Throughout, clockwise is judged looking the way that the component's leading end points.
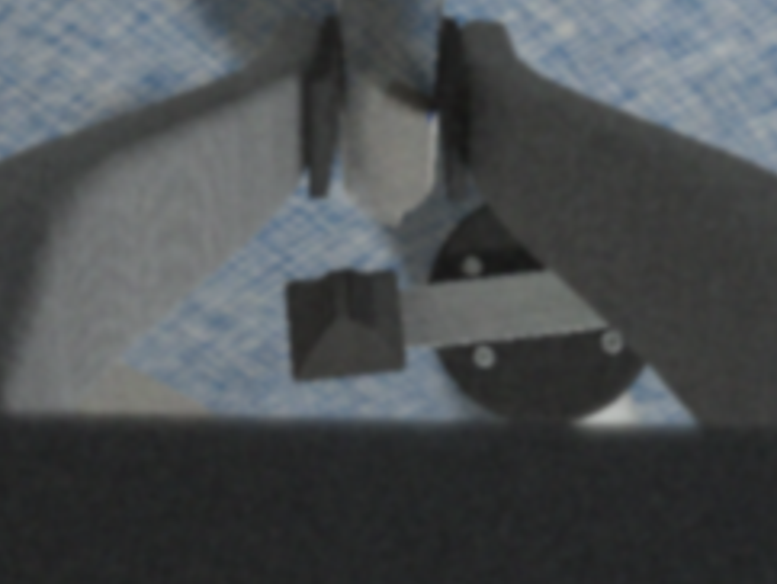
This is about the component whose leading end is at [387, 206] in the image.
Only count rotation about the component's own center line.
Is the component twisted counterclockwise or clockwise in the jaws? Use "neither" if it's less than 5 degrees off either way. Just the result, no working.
Clockwise
